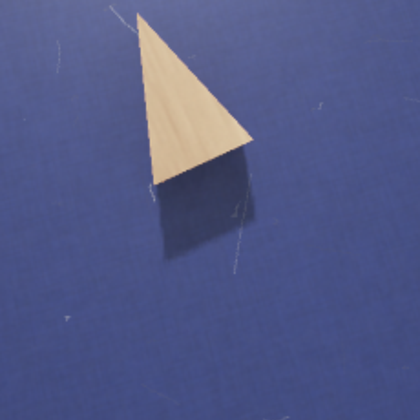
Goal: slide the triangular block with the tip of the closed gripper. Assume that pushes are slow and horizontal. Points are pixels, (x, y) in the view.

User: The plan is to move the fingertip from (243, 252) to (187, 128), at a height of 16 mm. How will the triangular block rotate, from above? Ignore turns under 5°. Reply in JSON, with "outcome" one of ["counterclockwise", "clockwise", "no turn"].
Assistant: {"outcome": "no turn"}

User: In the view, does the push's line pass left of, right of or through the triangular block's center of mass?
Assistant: Through it

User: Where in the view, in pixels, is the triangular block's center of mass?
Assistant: (180, 114)
